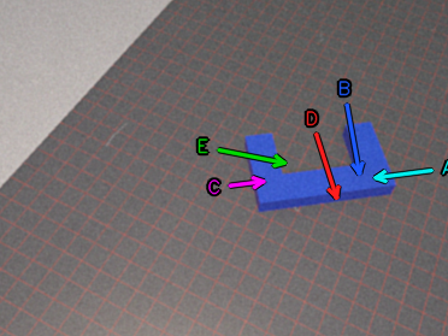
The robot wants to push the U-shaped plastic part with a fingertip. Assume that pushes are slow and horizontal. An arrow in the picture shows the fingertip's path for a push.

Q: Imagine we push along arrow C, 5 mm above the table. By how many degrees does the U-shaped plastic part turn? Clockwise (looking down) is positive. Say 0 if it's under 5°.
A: 0
